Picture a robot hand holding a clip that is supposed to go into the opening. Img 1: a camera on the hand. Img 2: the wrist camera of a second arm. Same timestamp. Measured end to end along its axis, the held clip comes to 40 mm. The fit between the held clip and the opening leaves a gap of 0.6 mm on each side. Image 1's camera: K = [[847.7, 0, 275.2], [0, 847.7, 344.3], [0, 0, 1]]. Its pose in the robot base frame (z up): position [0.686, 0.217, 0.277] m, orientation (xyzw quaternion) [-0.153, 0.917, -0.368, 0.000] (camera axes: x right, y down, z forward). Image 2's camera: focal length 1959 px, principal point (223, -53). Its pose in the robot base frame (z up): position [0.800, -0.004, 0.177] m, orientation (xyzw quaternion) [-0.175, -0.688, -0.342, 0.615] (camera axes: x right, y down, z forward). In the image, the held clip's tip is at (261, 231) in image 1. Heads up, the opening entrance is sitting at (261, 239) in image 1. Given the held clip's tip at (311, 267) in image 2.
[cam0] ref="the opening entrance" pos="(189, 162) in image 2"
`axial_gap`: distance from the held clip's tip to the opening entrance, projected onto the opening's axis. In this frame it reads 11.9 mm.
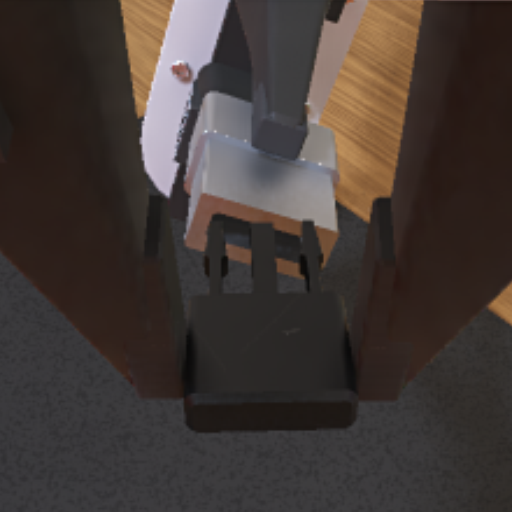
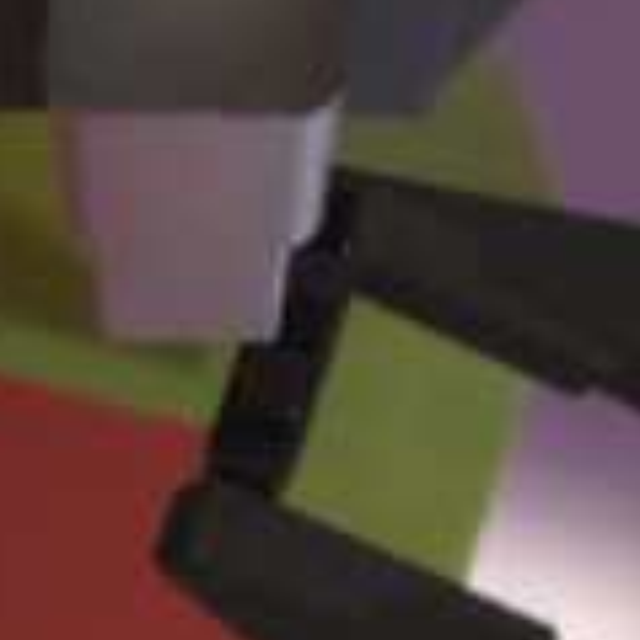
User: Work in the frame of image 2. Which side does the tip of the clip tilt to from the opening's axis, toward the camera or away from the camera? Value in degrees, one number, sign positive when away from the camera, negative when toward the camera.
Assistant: -3
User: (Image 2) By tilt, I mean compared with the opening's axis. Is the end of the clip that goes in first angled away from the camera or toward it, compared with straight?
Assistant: toward
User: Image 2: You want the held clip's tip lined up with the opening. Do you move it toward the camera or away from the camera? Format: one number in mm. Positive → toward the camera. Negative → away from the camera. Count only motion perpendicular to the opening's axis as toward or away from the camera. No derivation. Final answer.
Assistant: -2.0
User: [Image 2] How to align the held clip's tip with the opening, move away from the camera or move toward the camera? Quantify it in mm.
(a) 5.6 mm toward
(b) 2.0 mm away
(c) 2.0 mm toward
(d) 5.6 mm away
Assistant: b
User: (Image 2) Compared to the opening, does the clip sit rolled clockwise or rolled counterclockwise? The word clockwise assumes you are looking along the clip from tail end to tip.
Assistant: Counterclockwise
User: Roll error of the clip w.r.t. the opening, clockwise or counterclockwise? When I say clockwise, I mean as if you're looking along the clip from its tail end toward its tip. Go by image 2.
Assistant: Counterclockwise
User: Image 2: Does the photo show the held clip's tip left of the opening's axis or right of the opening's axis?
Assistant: Right
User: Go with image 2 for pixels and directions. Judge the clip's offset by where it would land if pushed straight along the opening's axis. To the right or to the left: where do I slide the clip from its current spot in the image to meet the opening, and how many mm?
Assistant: To the left, 9.4 mm
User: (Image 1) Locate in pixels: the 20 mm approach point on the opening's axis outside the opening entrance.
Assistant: (260, 308)
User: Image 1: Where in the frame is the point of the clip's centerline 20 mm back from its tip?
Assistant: (266, 313)
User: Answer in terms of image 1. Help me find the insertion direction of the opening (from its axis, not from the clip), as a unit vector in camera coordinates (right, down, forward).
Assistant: [-0.01, -0.66, 0.75]
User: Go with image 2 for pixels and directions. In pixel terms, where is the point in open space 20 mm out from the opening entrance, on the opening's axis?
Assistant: (186, 269)
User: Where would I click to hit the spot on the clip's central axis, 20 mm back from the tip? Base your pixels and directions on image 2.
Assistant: (288, 345)
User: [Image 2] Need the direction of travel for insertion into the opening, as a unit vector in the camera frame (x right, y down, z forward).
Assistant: [0.03, -0.52, -0.86]
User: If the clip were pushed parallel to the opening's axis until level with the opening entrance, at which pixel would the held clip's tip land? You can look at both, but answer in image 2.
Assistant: (322, 202)
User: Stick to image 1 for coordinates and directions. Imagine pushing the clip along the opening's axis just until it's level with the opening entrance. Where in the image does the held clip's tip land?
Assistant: (262, 193)
